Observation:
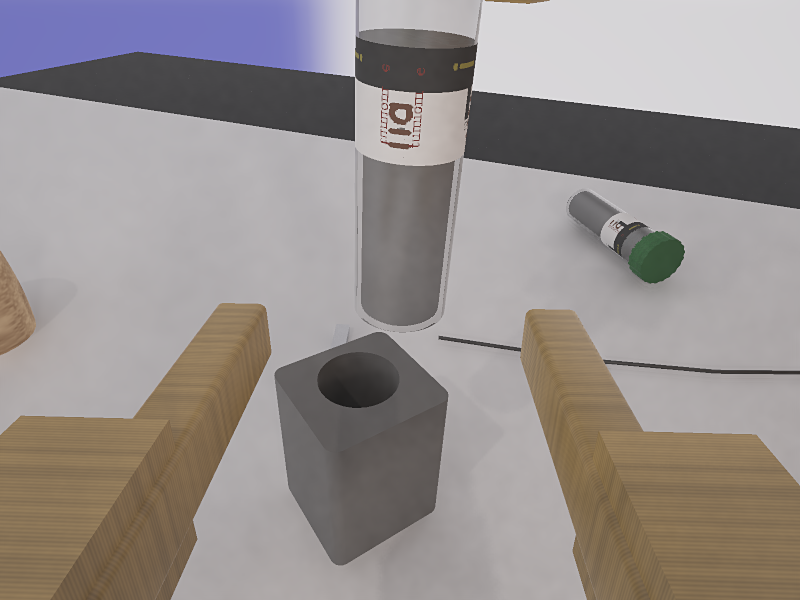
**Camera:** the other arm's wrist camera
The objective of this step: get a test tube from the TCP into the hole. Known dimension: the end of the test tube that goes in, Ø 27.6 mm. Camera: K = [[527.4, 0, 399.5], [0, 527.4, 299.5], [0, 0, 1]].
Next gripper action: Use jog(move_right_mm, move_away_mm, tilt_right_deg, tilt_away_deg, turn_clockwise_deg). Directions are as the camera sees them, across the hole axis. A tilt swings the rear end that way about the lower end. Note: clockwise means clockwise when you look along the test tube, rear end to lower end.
jog(-13.0, 6.8, -1, 1, 0)
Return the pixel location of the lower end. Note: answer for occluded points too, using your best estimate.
(399, 307)
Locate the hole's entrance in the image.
(358, 378)
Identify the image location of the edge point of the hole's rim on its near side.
(356, 407)
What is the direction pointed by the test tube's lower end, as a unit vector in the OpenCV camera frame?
[-0.05, 0.83, 0.56]
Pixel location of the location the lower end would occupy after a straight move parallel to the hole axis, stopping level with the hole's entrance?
(395, 392)
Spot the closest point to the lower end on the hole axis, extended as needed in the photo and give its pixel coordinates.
(357, 294)
